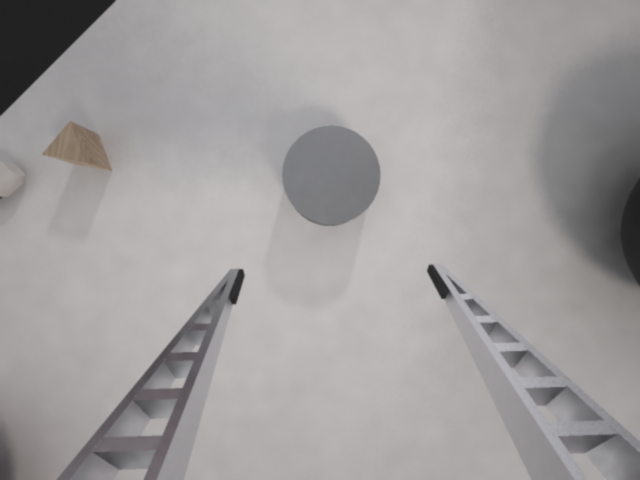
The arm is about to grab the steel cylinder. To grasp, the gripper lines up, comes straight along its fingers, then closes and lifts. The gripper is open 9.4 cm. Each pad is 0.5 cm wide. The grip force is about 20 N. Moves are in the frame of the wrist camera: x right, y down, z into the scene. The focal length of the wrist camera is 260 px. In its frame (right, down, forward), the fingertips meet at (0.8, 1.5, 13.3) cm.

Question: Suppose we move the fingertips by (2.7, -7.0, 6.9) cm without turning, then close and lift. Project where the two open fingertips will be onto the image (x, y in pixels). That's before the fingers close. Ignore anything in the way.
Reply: (304, 170) and (424, 168)

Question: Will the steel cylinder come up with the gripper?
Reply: No
